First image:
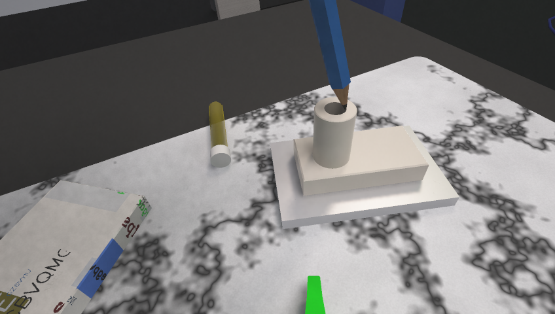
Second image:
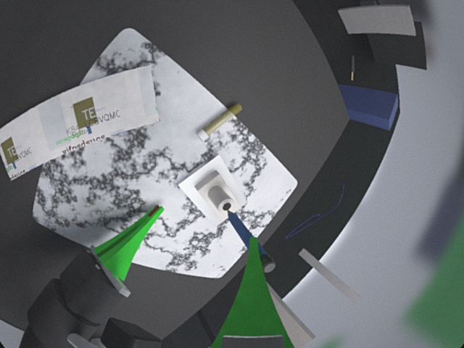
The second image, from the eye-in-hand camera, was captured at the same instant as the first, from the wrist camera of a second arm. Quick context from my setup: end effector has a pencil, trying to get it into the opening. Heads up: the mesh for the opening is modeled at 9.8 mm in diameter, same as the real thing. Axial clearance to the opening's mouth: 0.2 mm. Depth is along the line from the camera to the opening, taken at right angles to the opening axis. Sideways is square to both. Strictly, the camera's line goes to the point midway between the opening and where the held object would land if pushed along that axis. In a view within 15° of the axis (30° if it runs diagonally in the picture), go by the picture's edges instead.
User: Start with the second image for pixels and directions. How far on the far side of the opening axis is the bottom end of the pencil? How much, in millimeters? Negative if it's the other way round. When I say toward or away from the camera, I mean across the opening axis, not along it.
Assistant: 4.1

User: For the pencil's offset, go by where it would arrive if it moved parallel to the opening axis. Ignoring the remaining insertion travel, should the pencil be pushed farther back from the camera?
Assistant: No.

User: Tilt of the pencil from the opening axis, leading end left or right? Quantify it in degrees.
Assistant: right, 2°

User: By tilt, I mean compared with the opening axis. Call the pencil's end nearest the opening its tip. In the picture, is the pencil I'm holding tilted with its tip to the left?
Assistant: No

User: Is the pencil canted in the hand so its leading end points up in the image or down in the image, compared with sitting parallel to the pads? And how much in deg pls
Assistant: 0°

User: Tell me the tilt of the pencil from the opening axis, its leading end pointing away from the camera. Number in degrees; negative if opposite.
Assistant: 16

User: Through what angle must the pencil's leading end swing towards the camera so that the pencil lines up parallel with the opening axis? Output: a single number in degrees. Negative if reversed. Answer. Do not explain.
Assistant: 16
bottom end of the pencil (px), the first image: [345, 108]
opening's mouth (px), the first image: [335, 108]
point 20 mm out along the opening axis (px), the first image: [339, 67]
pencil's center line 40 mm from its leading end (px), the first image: [327, 25]
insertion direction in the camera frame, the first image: [0.06, 0.71, 0.70]
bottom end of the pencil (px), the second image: [227, 210]
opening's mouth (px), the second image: [226, 206]
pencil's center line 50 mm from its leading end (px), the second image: [245, 235]
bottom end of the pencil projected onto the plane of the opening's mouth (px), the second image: [227, 210]
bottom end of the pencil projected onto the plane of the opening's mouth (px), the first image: [345, 109]
